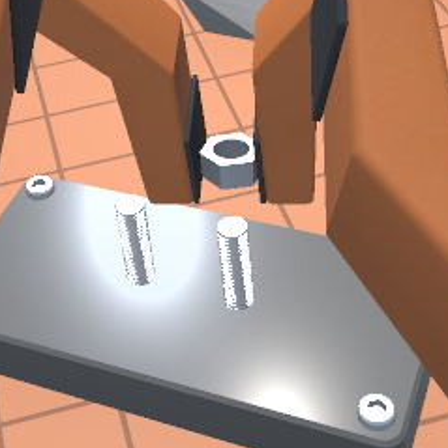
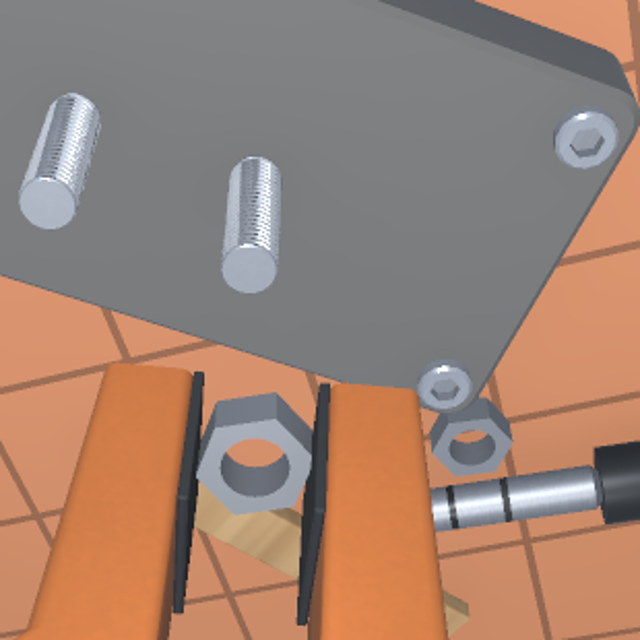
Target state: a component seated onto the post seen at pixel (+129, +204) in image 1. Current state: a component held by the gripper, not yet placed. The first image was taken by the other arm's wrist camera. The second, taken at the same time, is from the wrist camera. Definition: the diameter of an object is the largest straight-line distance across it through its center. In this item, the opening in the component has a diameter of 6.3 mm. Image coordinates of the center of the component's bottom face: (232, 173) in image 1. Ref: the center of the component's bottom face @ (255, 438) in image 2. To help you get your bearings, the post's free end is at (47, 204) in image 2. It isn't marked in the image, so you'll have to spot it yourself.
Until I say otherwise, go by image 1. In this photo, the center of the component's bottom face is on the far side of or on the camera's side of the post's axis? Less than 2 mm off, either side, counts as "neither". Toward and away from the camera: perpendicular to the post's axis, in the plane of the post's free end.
Camera's side
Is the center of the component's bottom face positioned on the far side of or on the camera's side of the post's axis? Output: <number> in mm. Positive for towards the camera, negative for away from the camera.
16.4
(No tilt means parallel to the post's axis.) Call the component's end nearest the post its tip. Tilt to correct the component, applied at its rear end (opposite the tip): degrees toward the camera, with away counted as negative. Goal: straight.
7°
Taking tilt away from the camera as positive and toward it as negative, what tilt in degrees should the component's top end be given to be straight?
-7°
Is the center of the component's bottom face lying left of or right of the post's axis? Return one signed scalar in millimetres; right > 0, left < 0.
19.4
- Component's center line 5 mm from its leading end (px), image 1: (231, 149)
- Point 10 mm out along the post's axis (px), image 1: (123, 165)
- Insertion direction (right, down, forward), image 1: [0.11, 0.85, 0.52]
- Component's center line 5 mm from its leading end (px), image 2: (255, 467)
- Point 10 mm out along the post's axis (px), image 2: (30, 257)
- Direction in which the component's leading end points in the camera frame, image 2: [0.04, -0.56, 0.83]
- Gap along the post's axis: 18.8 mm
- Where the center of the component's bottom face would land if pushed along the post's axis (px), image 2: (261, 326)
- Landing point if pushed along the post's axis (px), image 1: (239, 252)
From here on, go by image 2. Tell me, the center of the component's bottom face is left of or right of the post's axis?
Right
